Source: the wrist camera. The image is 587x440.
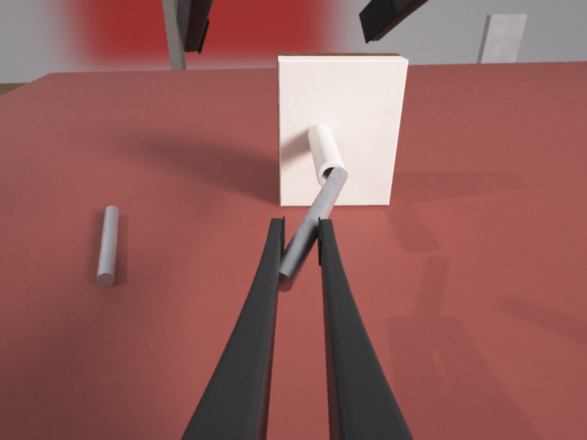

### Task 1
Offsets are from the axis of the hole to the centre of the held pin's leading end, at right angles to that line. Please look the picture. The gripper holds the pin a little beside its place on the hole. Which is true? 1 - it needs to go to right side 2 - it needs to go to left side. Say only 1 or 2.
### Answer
2

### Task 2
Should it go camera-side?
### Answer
No.

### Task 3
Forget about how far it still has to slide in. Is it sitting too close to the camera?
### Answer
Yes

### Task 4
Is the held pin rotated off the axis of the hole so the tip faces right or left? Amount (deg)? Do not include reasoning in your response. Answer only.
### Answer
Right, 22°

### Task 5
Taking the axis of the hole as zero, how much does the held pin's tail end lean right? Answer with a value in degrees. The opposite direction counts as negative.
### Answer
-22

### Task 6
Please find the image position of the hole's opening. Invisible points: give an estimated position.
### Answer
[331, 176]

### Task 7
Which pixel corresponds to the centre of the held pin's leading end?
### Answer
[339, 175]

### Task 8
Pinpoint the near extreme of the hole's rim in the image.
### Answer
[329, 167]

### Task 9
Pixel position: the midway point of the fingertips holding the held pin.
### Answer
[301, 228]

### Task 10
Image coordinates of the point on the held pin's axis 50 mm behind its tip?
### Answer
[301, 242]

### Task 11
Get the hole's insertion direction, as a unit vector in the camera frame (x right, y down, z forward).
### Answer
[-0.03, -0.49, 0.87]

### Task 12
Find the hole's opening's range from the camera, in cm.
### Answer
17.7 cm

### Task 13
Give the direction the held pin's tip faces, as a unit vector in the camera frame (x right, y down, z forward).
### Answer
[0.33, -0.53, 0.78]

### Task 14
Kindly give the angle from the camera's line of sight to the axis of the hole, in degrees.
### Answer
24°

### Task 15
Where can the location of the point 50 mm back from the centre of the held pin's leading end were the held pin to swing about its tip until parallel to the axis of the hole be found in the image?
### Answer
[360, 237]

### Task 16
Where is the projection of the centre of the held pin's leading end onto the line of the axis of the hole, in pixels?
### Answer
[333, 181]

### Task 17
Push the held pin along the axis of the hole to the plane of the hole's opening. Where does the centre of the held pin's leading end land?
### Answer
[337, 169]
